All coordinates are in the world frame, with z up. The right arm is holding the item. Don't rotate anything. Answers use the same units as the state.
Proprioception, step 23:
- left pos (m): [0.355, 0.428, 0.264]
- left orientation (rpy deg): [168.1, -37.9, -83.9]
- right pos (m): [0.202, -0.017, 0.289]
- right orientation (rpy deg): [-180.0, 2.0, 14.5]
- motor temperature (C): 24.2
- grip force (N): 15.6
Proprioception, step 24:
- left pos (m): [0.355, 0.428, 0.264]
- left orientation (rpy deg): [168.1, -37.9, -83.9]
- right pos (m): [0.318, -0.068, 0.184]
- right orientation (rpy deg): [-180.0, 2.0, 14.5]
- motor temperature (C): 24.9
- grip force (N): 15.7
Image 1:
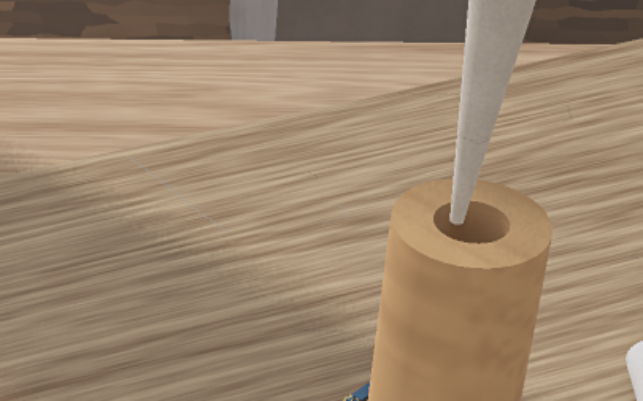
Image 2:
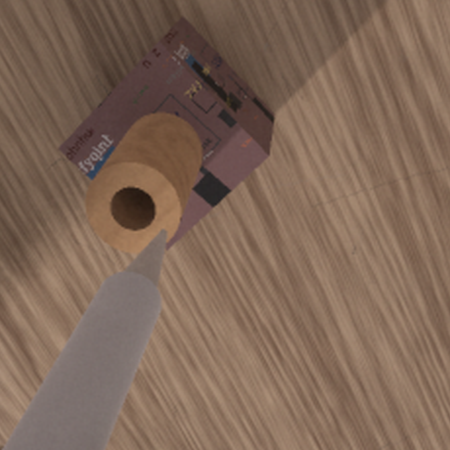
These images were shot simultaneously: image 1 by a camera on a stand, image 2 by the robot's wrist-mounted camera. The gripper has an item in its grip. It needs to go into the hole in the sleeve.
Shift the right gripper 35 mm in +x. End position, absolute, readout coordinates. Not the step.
[0.353, -0.068, 0.184]

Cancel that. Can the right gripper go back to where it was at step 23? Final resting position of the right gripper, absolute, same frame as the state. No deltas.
[0.202, -0.017, 0.289]
